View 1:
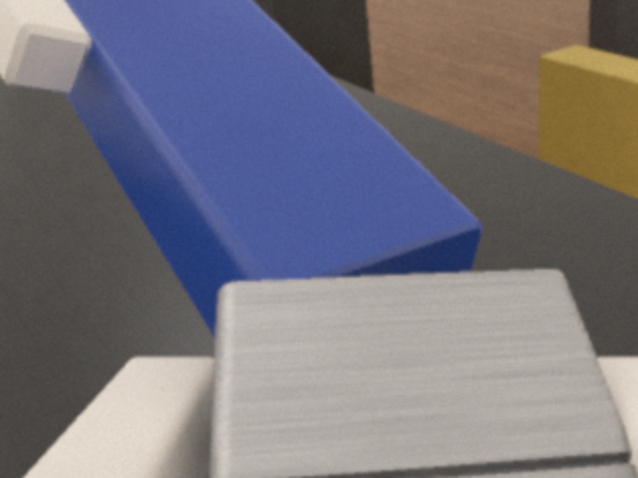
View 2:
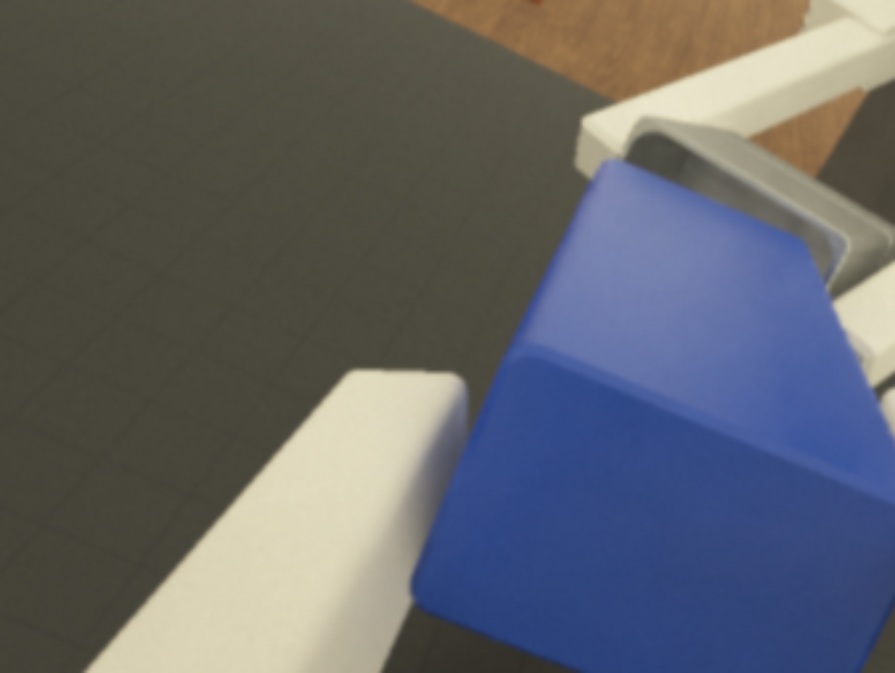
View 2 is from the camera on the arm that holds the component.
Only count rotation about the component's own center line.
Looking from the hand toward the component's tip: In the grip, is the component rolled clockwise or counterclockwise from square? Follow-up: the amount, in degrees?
22° clockwise

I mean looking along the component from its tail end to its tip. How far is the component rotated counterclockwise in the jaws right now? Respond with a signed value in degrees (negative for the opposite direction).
-22

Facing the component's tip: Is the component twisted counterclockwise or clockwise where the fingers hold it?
Counterclockwise

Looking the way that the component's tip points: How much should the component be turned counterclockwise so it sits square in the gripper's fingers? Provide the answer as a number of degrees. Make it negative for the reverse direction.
22
